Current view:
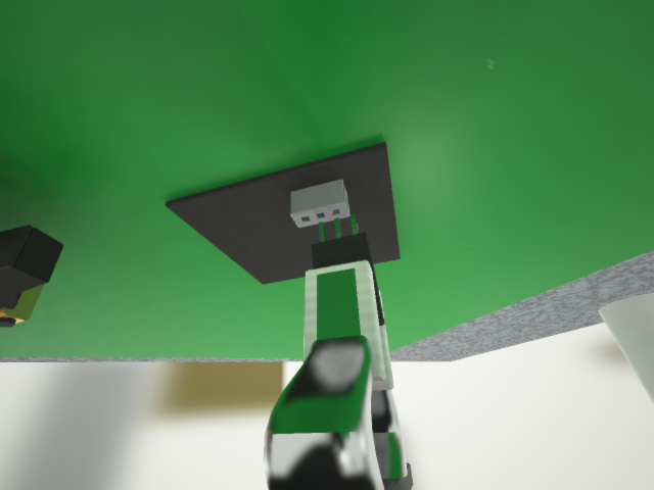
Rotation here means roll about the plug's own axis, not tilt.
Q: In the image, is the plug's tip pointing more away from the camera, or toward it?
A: Away
